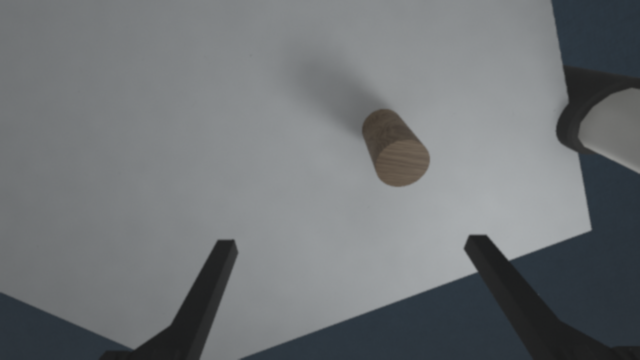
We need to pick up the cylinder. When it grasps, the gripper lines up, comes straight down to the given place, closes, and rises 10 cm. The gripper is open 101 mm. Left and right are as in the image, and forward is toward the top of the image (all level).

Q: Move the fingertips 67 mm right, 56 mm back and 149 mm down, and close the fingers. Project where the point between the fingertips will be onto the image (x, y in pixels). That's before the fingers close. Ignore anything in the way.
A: (395, 176)

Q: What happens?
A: It slips out as the fingers close.

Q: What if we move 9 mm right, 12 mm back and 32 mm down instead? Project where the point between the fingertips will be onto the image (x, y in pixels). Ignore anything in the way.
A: (357, 217)

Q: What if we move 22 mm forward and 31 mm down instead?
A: (347, 167)
